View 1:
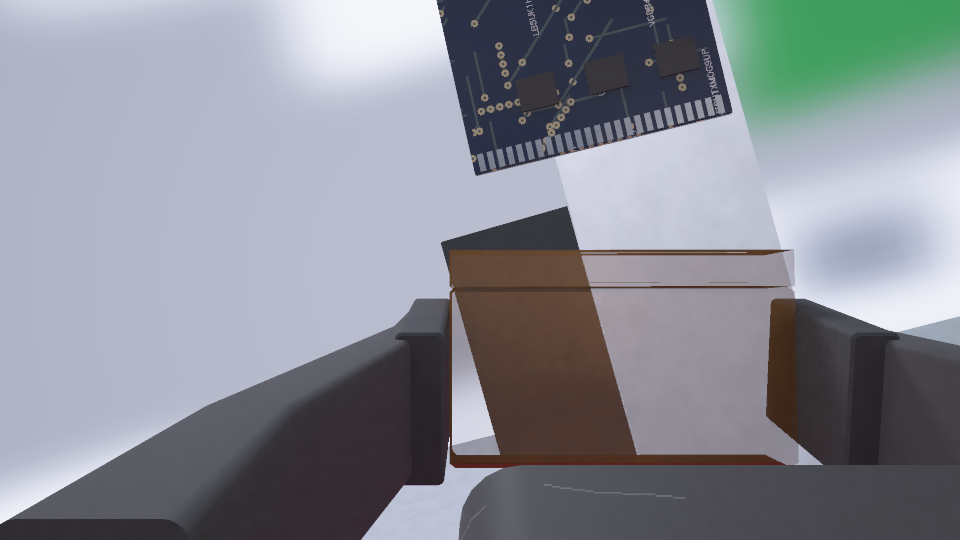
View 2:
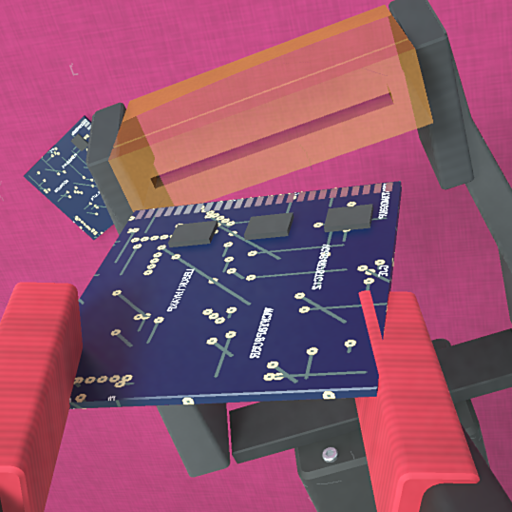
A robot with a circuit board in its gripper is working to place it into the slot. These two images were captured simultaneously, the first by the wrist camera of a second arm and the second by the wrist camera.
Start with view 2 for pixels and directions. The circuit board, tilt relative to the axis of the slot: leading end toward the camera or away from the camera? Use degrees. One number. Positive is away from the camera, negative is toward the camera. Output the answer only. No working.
-3.2
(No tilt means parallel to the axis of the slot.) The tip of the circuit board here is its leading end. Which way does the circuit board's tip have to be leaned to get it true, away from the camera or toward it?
Away
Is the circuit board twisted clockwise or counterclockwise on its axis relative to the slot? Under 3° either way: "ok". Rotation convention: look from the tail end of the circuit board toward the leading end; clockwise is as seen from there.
Clockwise
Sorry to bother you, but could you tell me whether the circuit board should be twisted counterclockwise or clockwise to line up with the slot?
Counterclockwise
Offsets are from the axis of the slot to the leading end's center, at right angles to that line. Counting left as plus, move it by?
-2.1 mm
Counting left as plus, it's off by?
2.1 mm
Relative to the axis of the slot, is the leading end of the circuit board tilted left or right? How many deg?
12.0° right
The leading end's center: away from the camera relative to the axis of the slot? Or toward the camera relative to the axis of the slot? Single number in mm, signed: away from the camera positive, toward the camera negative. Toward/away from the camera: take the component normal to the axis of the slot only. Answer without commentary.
3.3
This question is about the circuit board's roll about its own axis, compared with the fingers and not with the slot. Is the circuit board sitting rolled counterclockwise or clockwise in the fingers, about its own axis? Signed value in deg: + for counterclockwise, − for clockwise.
15.2
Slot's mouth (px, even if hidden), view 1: [614, 252]
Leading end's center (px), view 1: [601, 145]
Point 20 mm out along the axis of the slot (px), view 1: [613, 154]
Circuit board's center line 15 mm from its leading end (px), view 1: [584, 72]
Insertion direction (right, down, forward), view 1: [0.00, 1.00, -0.05]
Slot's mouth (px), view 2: [269, 141]
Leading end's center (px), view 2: [262, 199]
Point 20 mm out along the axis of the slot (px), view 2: [272, 179]
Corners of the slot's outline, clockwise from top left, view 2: [150, 178], [390, 92], [394, 103], [154, 188]
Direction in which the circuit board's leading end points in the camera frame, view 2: [0.19, -0.60, 0.78]
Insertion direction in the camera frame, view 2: [-0.01, -0.55, 0.83]
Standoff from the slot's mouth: 21.3 mm
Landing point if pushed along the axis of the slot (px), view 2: [260, 158]
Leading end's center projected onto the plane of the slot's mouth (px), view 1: [602, 251]
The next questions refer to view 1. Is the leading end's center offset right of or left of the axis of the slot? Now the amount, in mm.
2.4 mm left
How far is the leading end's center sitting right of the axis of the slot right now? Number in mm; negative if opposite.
-2.4
